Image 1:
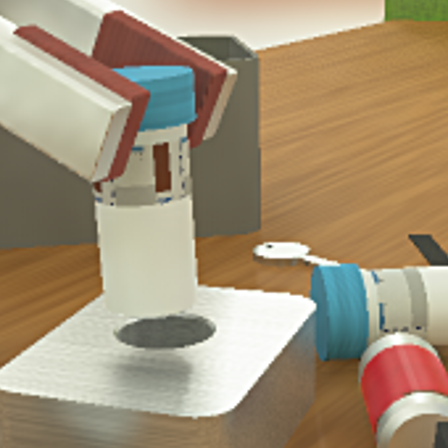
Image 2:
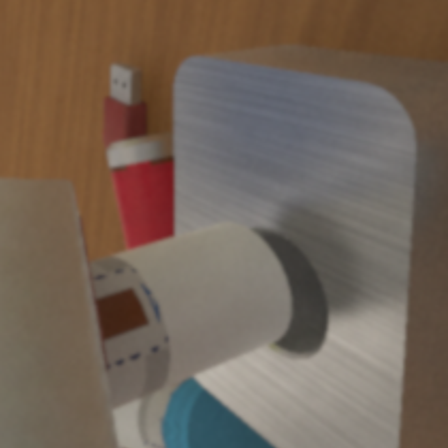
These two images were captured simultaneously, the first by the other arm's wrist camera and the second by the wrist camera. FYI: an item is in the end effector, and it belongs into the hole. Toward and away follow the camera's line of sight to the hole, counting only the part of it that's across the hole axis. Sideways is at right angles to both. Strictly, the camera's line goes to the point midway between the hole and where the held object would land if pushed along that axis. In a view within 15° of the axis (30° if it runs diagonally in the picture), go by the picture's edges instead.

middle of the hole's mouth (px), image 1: (165, 329)
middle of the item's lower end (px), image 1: (151, 304)
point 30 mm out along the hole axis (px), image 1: (160, 222)
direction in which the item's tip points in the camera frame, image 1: [0.07, 0.96, 0.28]
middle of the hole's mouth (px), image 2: (274, 292)
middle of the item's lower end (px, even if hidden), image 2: (246, 280)
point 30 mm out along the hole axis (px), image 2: (158, 330)
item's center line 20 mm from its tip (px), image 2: (168, 308)
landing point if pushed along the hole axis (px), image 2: (279, 270)
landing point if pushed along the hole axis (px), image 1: (153, 336)
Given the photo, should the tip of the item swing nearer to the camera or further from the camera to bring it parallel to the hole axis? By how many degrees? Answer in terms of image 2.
2° nearer
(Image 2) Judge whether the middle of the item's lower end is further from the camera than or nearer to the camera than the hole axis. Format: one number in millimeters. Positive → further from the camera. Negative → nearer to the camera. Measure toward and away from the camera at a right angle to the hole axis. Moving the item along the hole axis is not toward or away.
-4
